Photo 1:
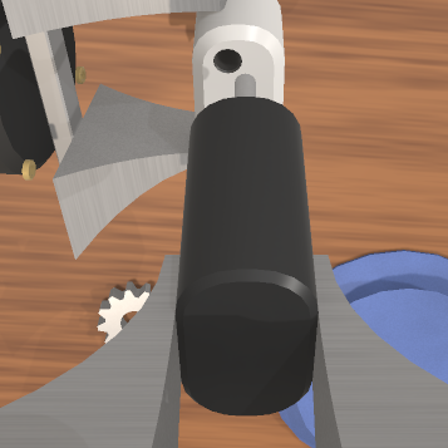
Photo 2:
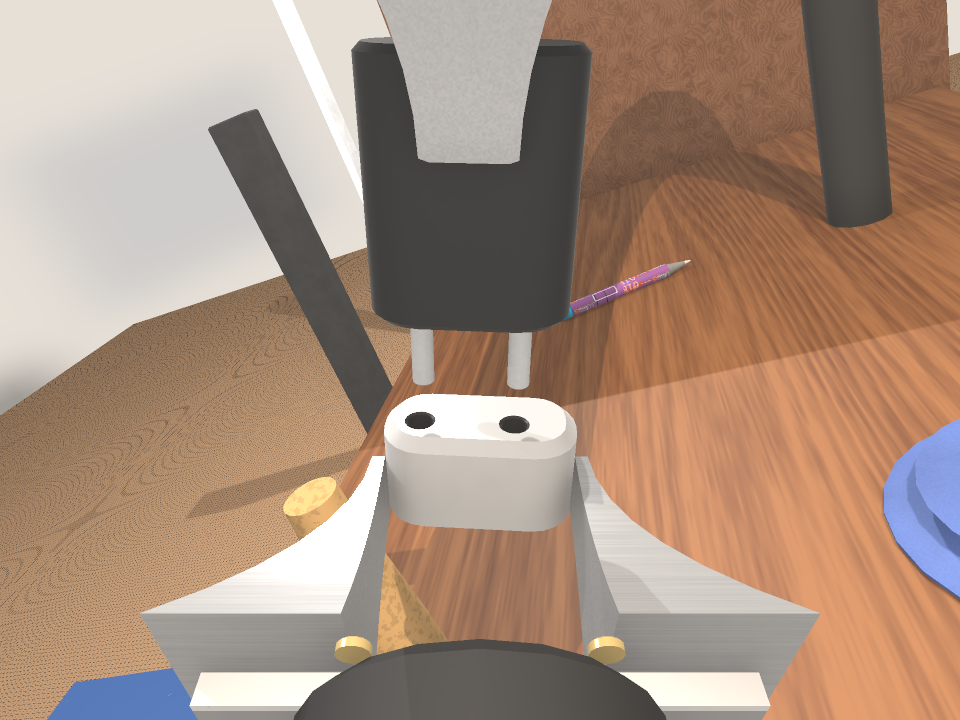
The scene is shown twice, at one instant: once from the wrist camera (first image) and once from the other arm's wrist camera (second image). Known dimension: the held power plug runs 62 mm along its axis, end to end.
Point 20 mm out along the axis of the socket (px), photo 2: (466, 334)
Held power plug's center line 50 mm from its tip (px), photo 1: (246, 297)
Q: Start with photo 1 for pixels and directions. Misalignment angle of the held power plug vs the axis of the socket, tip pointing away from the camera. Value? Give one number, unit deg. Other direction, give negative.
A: 0
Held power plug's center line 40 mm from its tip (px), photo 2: (471, 183)
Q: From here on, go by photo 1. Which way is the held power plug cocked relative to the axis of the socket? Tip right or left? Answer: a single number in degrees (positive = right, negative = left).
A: 0
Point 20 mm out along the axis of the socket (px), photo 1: (226, 154)
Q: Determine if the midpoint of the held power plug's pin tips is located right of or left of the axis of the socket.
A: Right
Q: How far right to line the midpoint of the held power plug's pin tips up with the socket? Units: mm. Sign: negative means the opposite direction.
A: -4
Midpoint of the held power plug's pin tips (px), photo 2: (470, 383)
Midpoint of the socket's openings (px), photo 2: (467, 422)
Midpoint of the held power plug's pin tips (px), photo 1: (245, 117)
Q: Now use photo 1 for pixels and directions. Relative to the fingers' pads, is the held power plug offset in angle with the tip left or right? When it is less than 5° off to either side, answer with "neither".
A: neither
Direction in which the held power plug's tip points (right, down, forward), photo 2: [-0.01, 0.87, 0.49]
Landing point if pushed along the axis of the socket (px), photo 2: (470, 411)
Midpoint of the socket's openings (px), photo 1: (228, 97)
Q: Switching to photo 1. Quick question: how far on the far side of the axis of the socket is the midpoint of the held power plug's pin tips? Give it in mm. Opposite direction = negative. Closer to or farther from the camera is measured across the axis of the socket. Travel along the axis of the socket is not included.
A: 0
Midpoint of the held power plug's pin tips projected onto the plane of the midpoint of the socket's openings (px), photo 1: (245, 98)
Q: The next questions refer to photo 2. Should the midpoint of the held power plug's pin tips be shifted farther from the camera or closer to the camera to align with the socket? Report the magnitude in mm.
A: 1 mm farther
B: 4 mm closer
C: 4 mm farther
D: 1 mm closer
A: B
